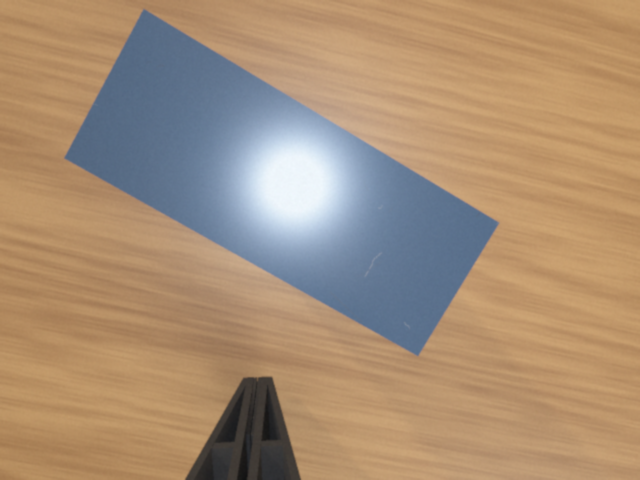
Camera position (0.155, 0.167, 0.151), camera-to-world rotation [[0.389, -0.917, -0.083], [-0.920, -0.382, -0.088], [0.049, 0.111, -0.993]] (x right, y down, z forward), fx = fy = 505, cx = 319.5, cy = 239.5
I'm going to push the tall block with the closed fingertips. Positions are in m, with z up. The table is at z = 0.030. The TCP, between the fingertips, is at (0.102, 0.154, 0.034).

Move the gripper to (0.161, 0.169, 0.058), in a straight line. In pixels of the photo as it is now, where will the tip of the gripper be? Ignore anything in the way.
(295, 152)

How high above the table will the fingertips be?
0.028 m

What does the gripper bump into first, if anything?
The tall block
